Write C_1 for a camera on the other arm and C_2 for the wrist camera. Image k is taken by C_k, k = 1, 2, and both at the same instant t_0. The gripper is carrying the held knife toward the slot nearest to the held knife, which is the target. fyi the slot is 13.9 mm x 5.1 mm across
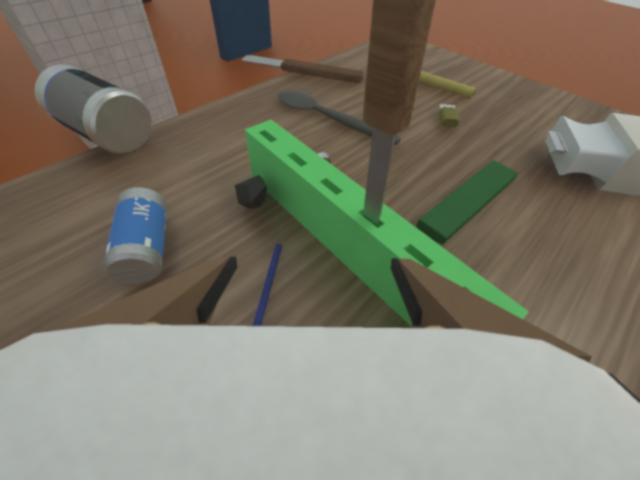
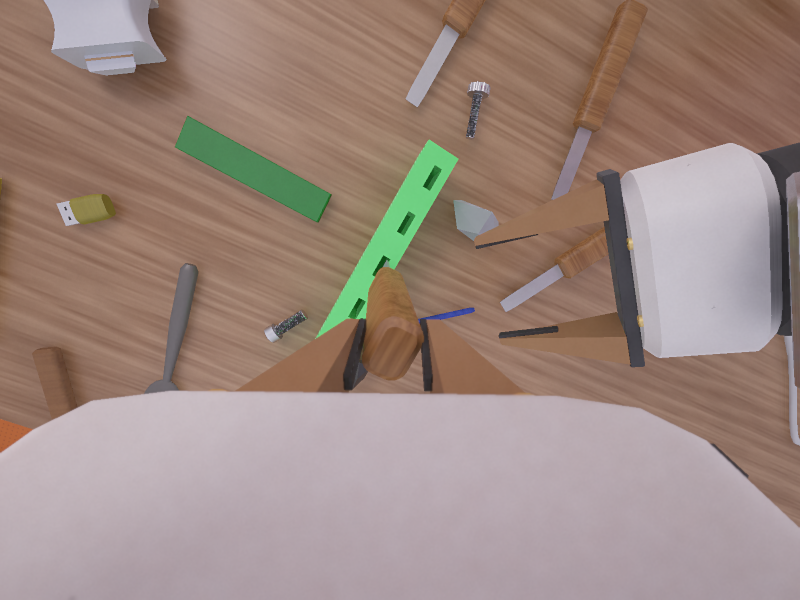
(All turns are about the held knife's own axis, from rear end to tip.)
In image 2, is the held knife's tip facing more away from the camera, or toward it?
away

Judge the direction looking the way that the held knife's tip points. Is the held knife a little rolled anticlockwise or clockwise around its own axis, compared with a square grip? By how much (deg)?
28° clockwise

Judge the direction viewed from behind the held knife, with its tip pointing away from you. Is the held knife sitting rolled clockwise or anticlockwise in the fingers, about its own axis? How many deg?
28° clockwise
